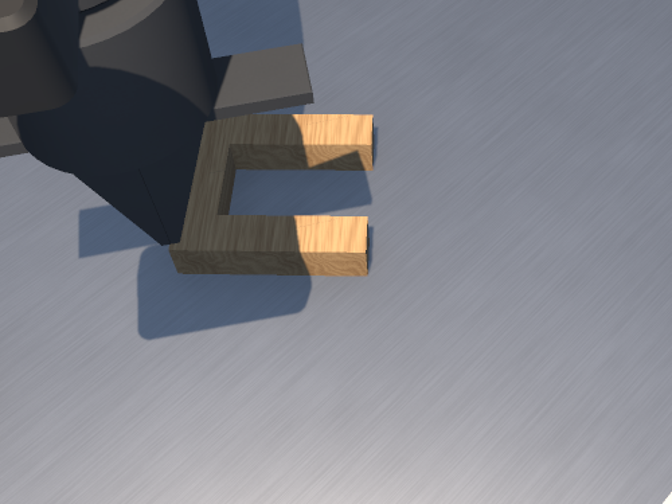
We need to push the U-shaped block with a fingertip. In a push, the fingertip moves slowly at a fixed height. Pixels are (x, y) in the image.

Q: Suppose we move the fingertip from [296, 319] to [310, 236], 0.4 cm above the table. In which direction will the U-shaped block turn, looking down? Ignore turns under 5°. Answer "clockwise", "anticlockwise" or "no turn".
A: anticlockwise
